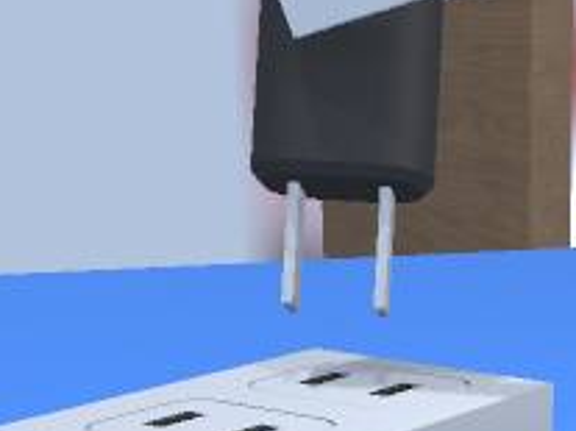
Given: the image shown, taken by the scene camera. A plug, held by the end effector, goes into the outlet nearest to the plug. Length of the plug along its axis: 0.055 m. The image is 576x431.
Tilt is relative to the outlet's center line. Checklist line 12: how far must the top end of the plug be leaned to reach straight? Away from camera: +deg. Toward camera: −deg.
-19.8°
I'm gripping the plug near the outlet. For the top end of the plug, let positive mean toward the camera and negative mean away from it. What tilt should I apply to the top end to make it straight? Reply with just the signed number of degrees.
19.8
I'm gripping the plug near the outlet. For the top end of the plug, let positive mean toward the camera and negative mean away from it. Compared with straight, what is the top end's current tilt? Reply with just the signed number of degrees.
-19.8
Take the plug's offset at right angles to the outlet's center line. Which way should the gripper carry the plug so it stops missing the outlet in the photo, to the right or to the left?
It should carry it to the right.
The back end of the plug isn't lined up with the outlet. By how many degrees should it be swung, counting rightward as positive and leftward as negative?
-4.8°
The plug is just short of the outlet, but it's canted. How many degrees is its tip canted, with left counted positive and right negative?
+4.8°
